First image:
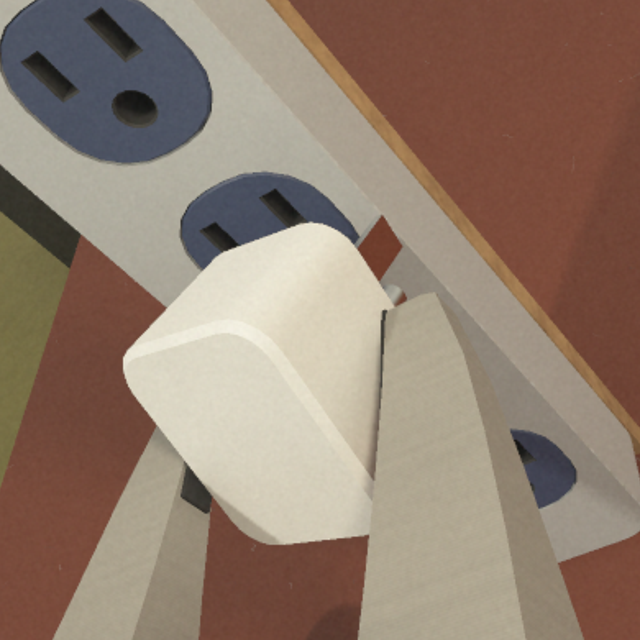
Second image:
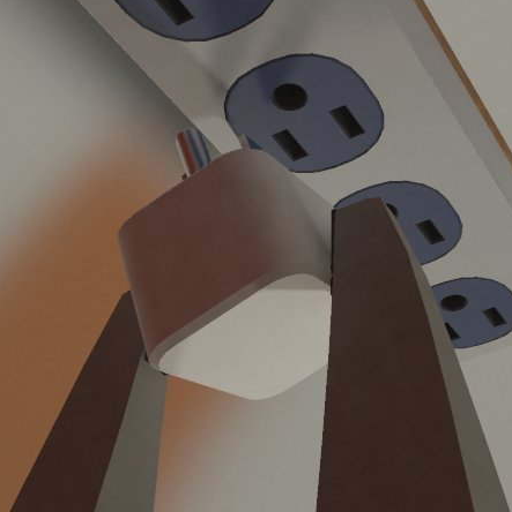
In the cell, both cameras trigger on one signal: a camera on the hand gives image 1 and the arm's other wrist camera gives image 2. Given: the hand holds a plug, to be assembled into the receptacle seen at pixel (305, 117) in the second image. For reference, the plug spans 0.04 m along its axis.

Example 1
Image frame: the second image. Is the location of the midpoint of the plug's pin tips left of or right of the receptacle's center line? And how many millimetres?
Left, 18 mm
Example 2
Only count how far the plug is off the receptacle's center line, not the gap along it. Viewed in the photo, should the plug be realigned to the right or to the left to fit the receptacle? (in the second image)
Right
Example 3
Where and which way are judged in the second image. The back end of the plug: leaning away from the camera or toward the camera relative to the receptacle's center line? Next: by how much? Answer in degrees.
Away, 4 degrees
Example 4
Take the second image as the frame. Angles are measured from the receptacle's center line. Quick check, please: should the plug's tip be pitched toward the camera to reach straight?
No
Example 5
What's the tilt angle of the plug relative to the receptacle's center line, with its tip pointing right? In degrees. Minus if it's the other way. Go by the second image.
-22
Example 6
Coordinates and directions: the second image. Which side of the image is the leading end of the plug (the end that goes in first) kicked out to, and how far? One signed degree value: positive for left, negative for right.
22°
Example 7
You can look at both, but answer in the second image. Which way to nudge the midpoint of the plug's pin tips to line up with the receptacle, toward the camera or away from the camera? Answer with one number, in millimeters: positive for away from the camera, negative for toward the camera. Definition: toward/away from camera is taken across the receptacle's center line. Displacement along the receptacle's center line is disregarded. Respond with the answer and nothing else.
-3
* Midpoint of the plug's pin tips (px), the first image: (376, 266)
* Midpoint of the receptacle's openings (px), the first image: (272, 245)
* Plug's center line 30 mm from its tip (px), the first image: (287, 393)
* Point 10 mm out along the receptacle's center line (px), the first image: (264, 287)
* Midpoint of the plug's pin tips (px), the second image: (206, 149)
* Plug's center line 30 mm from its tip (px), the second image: (258, 287)
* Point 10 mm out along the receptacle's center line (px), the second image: (304, 155)
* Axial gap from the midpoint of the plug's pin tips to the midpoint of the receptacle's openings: 7 mm
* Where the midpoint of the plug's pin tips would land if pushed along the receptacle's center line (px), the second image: (210, 121)
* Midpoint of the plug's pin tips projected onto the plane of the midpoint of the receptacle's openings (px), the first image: (377, 235)
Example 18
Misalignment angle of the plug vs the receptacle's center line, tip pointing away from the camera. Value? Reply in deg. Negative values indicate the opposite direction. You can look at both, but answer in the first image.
+2
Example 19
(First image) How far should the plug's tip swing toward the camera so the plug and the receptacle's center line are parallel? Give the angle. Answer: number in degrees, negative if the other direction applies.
+2
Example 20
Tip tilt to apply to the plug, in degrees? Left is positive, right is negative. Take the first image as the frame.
+22°
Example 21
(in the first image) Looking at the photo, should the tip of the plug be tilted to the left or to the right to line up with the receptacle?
To the left.
